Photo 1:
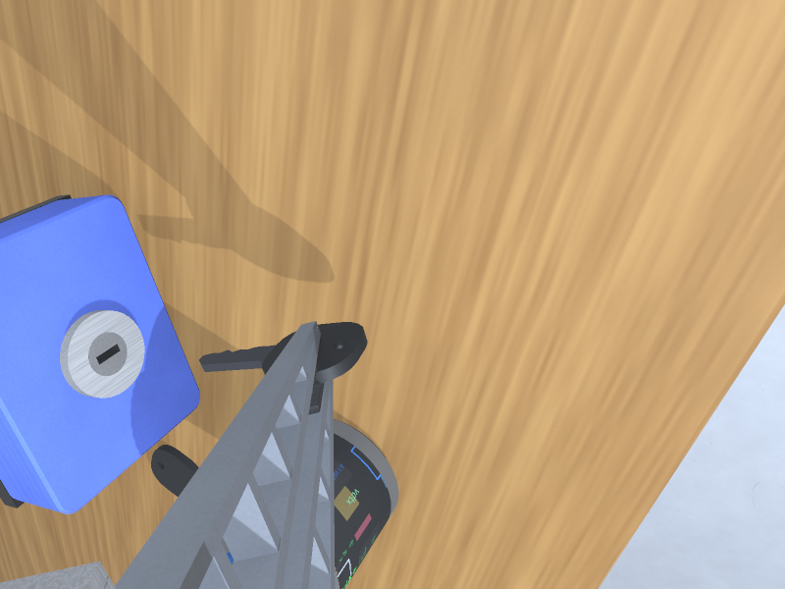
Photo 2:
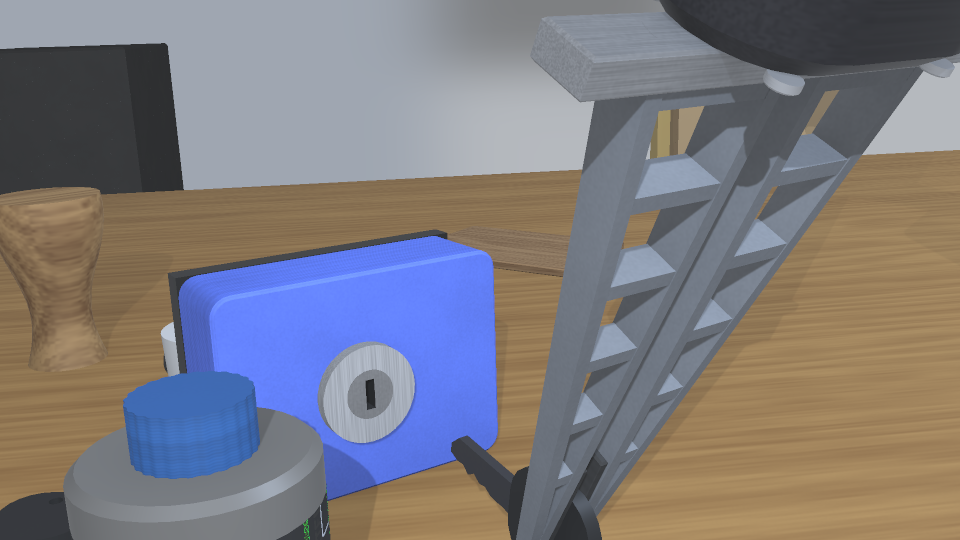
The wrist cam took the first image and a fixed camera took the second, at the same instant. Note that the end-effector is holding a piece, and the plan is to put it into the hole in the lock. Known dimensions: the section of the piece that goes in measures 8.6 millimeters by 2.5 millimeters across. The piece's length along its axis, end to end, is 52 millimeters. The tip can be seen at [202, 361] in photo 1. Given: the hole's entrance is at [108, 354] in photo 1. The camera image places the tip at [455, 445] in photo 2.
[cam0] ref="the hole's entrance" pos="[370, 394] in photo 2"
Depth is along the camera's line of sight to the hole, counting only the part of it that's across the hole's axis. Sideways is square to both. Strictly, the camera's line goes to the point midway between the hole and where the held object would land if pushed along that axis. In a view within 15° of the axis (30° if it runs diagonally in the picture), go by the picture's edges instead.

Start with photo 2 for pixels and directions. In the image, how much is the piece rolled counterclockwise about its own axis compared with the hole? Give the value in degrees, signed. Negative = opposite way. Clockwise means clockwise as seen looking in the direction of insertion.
0

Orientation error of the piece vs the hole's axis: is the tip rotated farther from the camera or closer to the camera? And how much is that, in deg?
8 deg closer

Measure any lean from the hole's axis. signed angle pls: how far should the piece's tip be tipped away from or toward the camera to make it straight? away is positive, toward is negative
+8°

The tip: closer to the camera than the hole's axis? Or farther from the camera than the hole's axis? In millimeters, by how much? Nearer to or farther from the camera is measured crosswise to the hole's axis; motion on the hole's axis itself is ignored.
0.1 mm farther

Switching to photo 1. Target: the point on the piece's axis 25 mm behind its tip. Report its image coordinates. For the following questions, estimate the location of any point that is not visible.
[274, 355]

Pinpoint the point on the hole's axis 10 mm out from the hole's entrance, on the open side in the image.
[128, 355]

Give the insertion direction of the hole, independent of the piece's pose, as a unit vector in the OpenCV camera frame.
[-0.87, -0.01, 0.50]

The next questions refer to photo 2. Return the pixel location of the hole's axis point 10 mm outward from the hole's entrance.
[387, 405]

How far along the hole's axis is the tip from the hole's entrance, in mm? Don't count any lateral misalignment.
44.7 mm

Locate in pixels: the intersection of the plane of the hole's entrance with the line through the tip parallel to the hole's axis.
[372, 392]

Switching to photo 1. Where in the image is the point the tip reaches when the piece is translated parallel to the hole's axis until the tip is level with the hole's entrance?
[106, 353]

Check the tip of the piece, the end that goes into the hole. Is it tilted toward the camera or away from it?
Toward the camera
